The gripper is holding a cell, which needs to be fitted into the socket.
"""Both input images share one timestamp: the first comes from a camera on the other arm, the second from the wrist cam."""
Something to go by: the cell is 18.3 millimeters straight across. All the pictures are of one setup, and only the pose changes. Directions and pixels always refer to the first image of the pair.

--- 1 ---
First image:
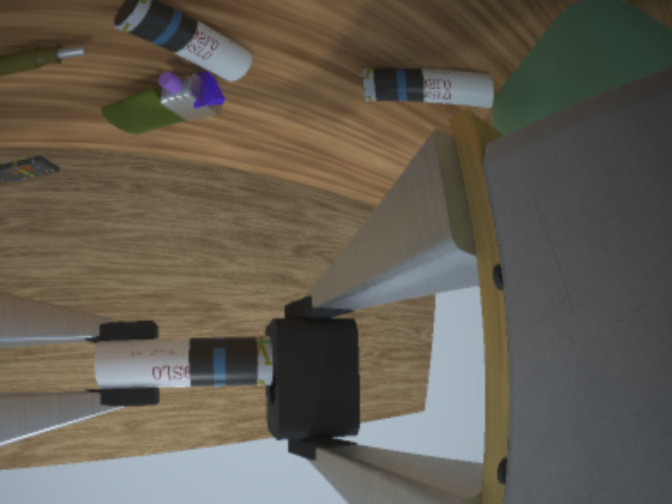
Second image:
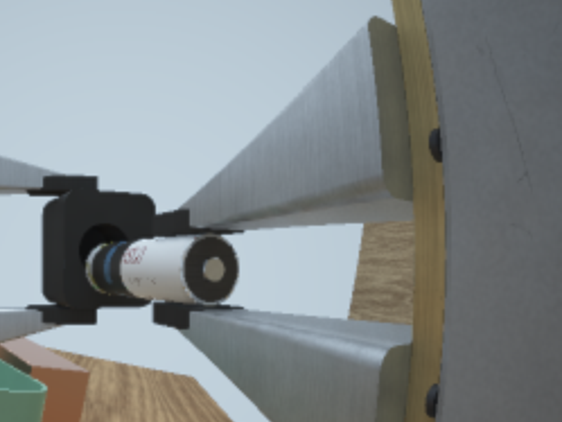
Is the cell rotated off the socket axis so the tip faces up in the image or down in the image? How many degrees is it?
0°

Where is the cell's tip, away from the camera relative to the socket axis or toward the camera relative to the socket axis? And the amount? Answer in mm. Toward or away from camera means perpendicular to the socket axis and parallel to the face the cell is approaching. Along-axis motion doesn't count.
away, 1.7 mm

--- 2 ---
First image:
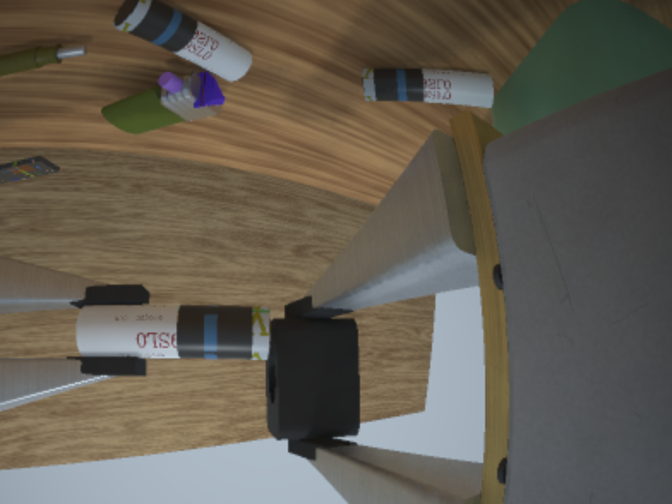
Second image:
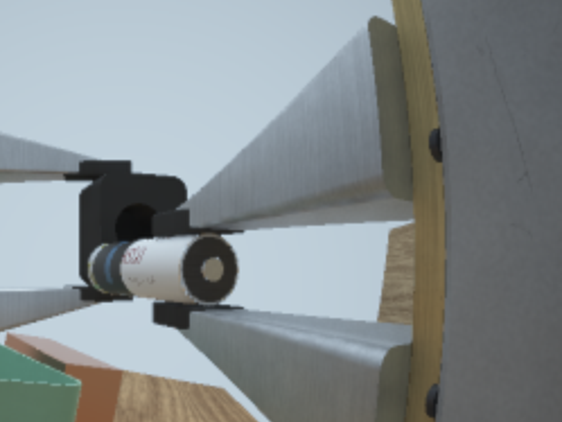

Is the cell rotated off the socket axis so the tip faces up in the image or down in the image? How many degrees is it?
down, 2°

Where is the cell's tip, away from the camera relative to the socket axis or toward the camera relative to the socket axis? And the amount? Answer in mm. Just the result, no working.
toward, 12.0 mm

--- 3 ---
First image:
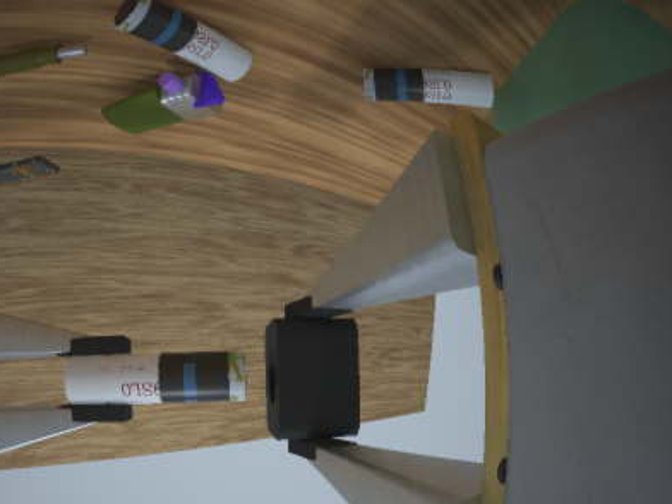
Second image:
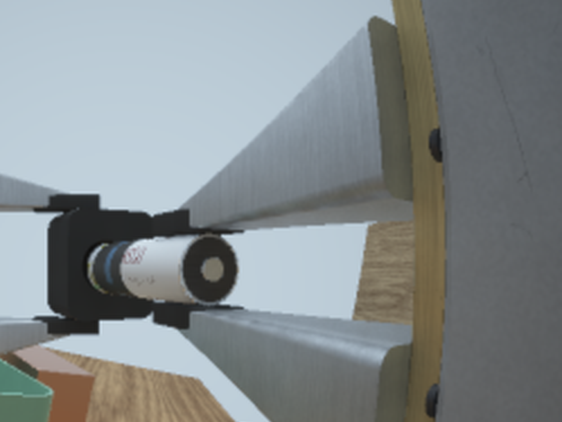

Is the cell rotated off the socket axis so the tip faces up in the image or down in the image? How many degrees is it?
0°

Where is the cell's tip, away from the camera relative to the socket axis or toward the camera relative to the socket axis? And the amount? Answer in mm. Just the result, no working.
toward, 2.7 mm

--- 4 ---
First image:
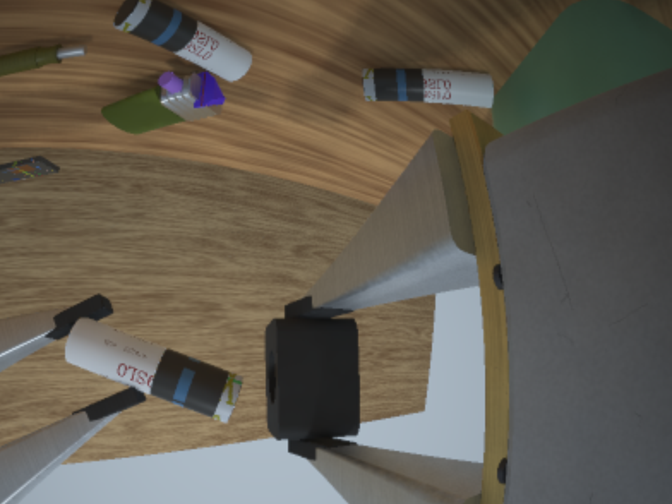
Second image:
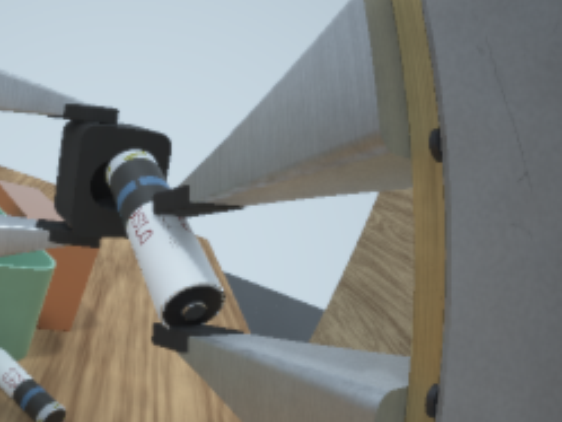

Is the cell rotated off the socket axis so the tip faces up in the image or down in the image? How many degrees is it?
down, 22°

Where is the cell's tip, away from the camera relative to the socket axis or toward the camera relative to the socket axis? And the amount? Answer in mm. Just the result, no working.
0.0 mm
